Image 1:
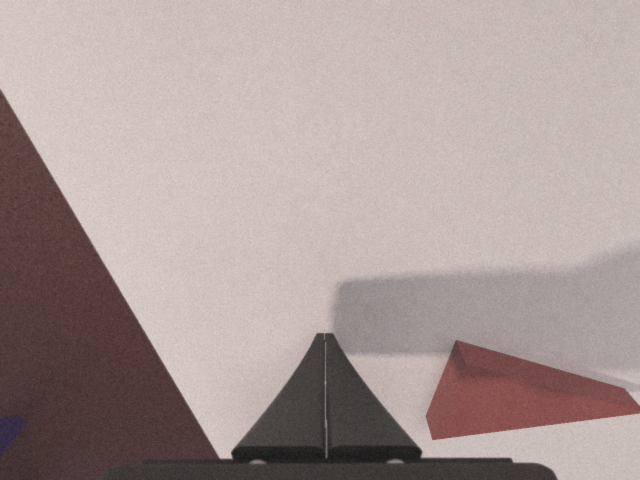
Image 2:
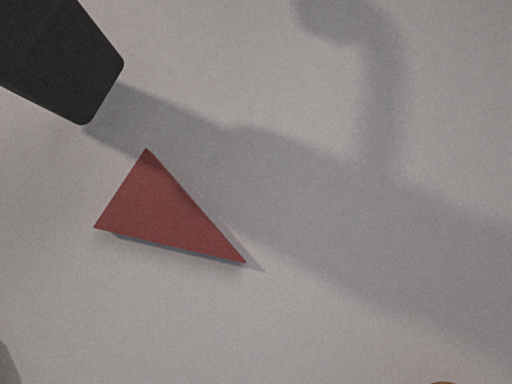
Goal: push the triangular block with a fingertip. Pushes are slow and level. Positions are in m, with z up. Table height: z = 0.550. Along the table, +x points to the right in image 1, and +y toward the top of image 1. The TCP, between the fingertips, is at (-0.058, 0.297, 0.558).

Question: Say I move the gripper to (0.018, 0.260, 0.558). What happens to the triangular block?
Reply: It slides along with almost no turn.

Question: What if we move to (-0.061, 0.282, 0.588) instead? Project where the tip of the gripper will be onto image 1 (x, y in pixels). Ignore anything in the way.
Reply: (317, 433)

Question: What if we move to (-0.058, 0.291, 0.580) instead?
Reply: (325, 395)
